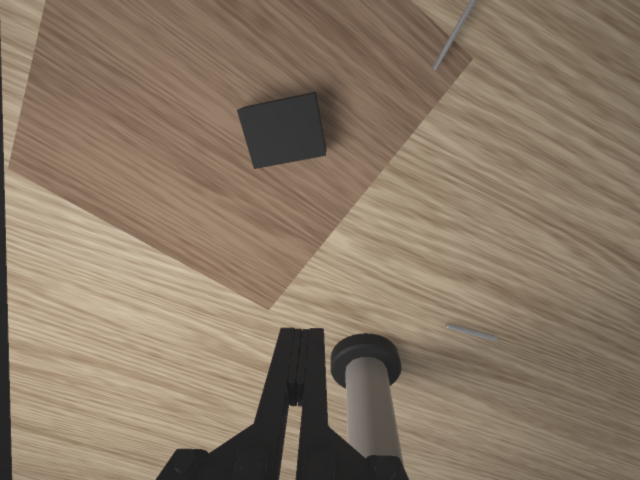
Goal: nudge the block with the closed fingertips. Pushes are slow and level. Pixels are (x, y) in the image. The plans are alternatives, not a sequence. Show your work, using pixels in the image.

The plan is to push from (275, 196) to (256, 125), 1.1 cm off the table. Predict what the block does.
Center of mass: (284, 130)
Looking along the push, its line passes 2.4 cm left of the center of mass.
Pushing on the left turns it clockwise.
Answer: It slides, and turns clockwise by about 45° (seen from above).

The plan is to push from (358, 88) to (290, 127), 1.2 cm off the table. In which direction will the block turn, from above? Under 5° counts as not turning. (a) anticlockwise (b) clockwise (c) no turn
Center of mass: (284, 130)
The line of the push goes through the center of mass.
That leaves almost no lever to turn it.
Answer: c

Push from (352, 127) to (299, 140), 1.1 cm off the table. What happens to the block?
Center of mass: (284, 130)
Looking along the push, its line passes 1.1 cm left of the center of mass.
Pushing on the left turns it clockwise.
Answer: It slides, and turns clockwise by about 15° (seen from above).

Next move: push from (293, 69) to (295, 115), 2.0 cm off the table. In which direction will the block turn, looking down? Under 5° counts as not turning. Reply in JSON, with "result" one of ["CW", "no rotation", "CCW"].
Center of mass: (284, 130)
Looking along the push, its line passes 1.1 cm left of the center of mass.
Pushing on the left turns it clockwise.
Answer: {"result": "CW"}

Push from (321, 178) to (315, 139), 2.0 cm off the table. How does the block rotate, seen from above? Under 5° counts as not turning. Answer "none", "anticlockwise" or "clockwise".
Center of mass: (284, 130)
Looking along the push, its line passes 2.6 cm right of the center of mass.
Pushing on the right turns it counterclockwise.
Answer: anticlockwise
